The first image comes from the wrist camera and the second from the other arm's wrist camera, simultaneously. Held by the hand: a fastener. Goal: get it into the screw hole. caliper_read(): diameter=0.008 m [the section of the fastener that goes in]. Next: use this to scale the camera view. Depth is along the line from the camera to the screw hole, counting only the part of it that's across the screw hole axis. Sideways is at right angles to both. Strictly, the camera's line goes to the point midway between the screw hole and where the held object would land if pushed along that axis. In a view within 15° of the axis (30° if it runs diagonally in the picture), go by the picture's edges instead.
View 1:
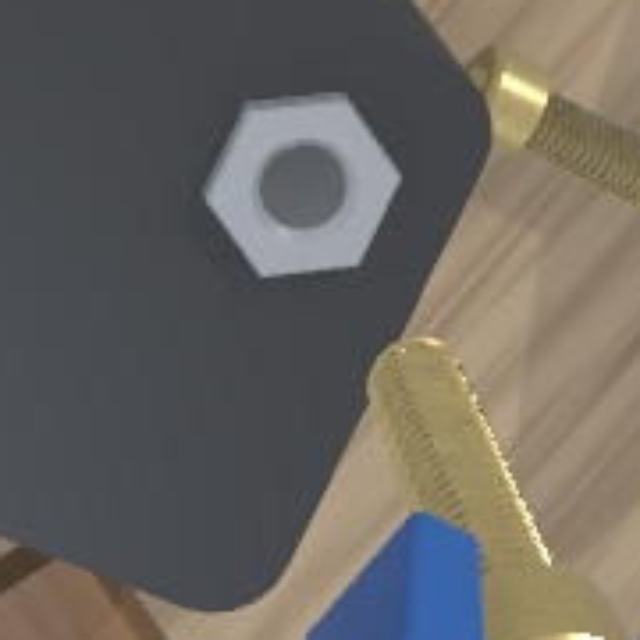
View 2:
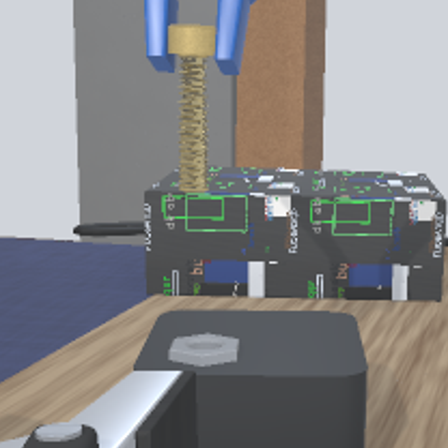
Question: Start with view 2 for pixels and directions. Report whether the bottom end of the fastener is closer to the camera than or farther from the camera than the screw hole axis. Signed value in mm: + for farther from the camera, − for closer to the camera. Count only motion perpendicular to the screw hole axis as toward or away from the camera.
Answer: -1.7
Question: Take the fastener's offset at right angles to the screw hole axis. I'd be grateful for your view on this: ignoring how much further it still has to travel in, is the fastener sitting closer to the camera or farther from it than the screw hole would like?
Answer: closer
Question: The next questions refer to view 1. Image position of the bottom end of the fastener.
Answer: (415, 381)
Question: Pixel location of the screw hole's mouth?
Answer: (304, 190)
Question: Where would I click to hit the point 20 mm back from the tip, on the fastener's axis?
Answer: (472, 521)
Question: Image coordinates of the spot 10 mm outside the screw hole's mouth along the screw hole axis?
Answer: (317, 228)
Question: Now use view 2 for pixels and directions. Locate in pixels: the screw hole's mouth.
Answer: (205, 343)
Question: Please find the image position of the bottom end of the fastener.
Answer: (193, 190)
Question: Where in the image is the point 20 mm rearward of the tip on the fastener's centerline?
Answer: (193, 113)
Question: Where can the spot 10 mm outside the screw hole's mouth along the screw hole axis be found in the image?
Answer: (205, 308)
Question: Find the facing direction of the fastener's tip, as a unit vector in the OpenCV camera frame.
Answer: [-0.04, 0.98, 0.22]
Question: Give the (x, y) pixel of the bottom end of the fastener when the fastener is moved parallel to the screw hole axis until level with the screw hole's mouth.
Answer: (194, 345)
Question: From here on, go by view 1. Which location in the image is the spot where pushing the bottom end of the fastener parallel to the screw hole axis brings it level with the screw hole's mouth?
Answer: (335, 183)
